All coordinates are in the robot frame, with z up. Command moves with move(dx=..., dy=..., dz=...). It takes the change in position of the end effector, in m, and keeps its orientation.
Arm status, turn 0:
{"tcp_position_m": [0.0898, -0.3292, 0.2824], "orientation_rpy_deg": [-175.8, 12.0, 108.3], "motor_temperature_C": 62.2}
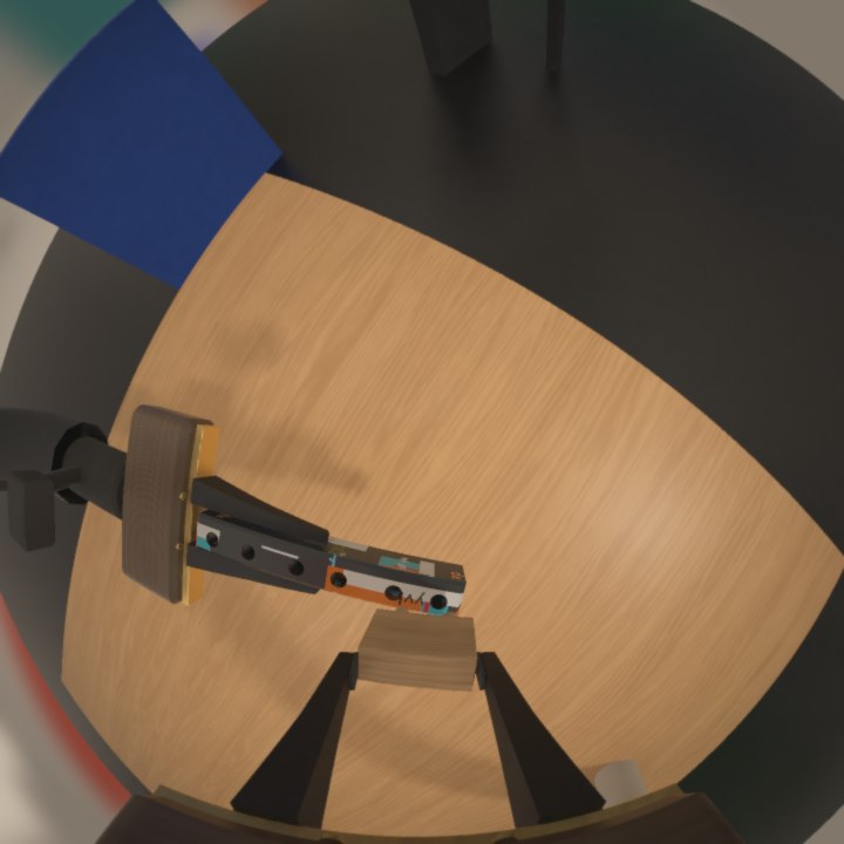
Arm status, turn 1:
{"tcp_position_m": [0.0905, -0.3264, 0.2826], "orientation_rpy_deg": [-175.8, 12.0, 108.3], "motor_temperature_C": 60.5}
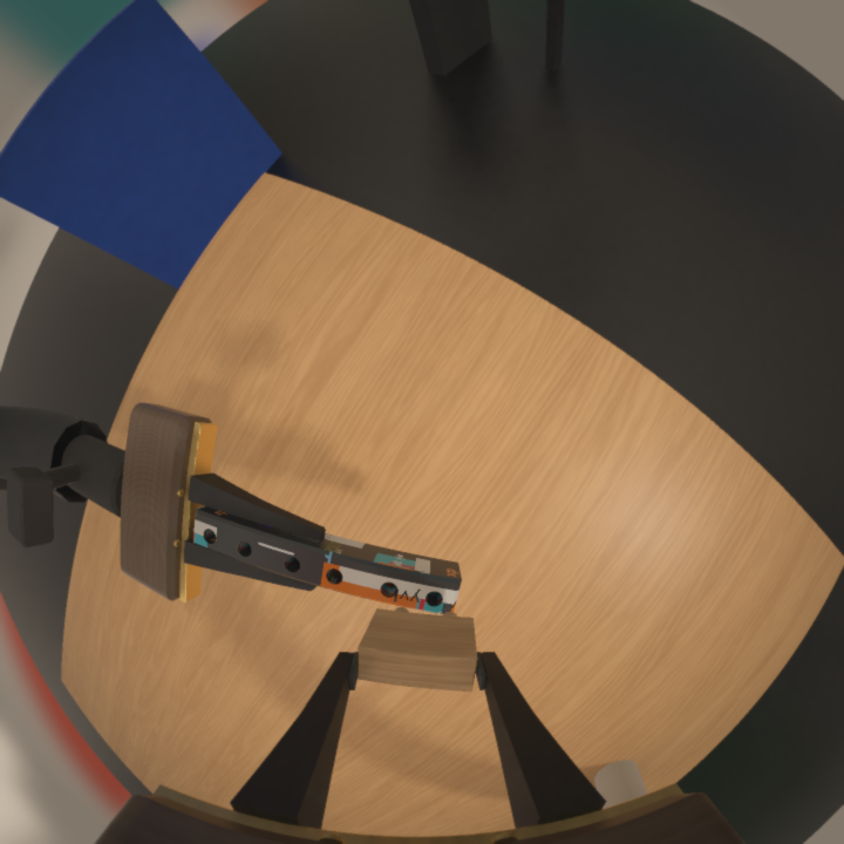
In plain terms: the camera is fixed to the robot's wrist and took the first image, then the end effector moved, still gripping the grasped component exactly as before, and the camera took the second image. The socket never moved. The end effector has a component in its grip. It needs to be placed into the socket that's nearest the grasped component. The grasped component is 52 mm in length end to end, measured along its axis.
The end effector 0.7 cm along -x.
move(dx=-0.0070, dy=0.0000, dz=0.0000)

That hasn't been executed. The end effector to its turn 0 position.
move(dx=-0.0007, dy=-0.0028, dz=-0.0002)
